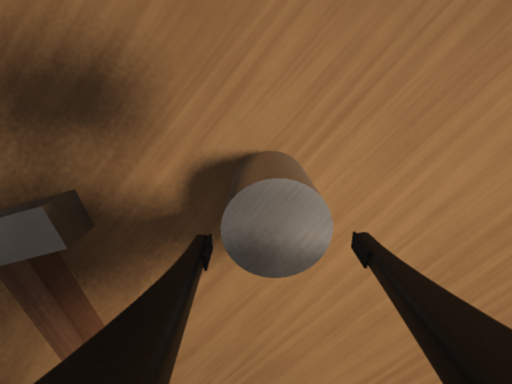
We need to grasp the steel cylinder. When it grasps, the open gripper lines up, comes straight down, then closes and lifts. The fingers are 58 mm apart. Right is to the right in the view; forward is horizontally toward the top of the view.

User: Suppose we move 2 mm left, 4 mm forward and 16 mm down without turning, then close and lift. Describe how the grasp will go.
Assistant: It's held firmly, and lifts cleanly.

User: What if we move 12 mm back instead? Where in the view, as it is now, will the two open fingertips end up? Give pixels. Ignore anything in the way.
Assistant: (214, 265) and (348, 263)

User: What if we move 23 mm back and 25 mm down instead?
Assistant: (222, 254) and (330, 252)

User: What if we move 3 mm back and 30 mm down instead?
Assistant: (221, 217) and (331, 215)

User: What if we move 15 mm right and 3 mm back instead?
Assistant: (248, 246) and (386, 244)
